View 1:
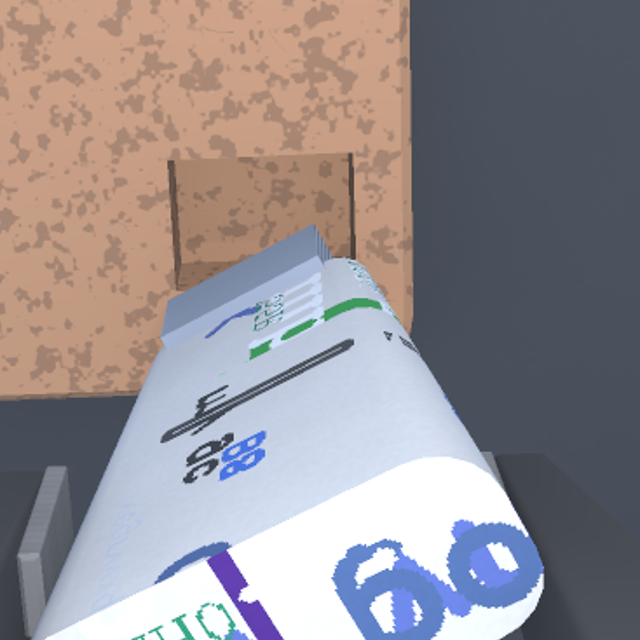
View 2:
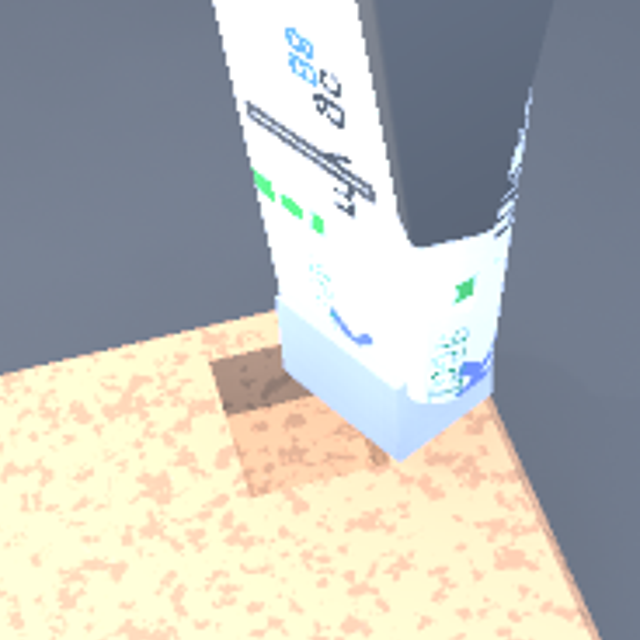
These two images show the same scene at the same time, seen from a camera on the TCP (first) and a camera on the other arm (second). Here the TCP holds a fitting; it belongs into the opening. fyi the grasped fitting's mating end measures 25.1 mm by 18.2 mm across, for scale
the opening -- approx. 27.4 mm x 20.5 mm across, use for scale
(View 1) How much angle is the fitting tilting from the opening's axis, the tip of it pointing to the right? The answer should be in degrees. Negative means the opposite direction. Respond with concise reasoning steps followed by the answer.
Tip at [269, 309]
50 mm back along its center line: [271, 463]
If it were straight, that would be at [271, 464]
The difference has a component of 0.1 px to the right
At about 8.68 px/mm, that's 0.1 / 8.68 = 0.0 mm
Its tail end leans asin(0.0 / 50) = 0° that way
Answer: 0

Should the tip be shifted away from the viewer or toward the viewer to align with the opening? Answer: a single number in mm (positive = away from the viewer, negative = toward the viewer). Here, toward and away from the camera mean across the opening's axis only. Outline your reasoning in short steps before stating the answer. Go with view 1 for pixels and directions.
View 1: tip at [269, 309], opening at [263, 222]
View 2: tip at [386, 386], opening at [297, 410]
Let g be the gap along the axis, d the offset away from view 1's camera, and s the offset to the right in view 1
s ≈ 0.8 mm
In view 1 it looks 13.1 mm out along the axis: 0.29 g + 0.96 d - 0.01 s = 13.1
In view 2 it looks 2.1 mm out along the axis: 0.66 g + 0.1 d + 0.74 s = 2.1
Solving: g = 0.2 mm, d = 13.6 mm
Answer: -13.6

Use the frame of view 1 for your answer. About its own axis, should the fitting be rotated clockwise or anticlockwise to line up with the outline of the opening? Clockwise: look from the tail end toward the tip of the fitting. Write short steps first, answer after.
Across its tip, its midline runs from [201, 344] to [338, 273]
Matched to the opening, that would run from [191, 312] to [347, 305]
So it's rolled about 27° anticlockwise
Answer: clockwise

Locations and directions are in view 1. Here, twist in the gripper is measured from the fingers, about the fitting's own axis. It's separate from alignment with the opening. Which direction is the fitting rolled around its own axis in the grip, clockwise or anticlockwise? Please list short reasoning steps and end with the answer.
Across its tip, its midline runs from [201, 344] to [338, 273]
Square in the fingers, that would run from [191, 312] to [347, 306]
So it's rolled about 27° anticlockwise
Answer: anticlockwise
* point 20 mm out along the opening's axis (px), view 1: [263, 266]
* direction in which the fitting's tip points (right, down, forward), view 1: [0.02, -0.29, 0.96]
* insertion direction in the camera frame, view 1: [0.02, -0.29, 0.96]
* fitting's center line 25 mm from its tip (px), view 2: [379, 264]
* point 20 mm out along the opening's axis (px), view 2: [286, 315]
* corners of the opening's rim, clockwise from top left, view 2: [208, 361], [340, 329], [391, 463], [250, 498]
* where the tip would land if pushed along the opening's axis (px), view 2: [386, 387]
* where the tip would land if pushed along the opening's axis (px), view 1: [269, 308]
